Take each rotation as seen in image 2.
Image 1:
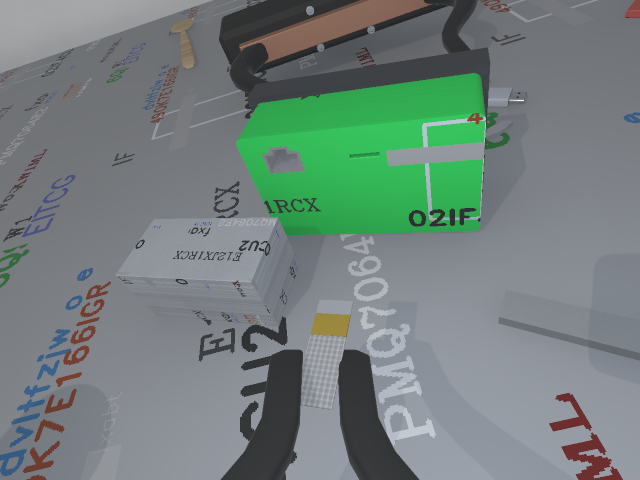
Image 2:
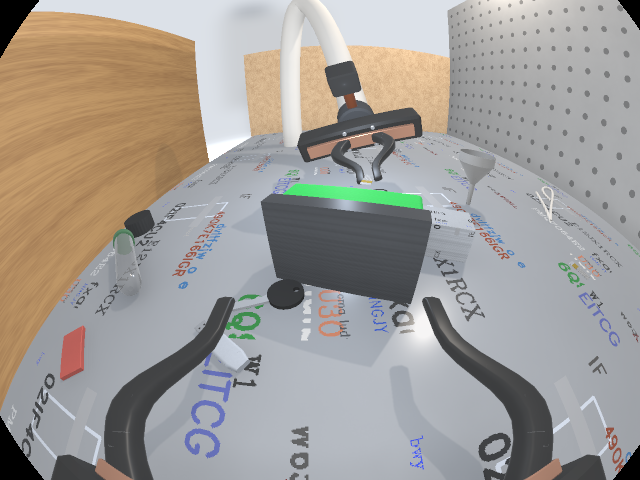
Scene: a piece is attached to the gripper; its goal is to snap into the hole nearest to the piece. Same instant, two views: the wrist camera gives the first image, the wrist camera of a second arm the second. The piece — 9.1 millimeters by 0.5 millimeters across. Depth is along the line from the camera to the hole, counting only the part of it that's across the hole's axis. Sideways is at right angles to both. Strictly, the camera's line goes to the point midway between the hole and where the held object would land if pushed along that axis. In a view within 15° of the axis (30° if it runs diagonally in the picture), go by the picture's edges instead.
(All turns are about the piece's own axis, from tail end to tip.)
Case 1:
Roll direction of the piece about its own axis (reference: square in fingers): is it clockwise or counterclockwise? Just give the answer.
clockwise

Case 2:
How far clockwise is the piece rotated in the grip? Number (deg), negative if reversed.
+16
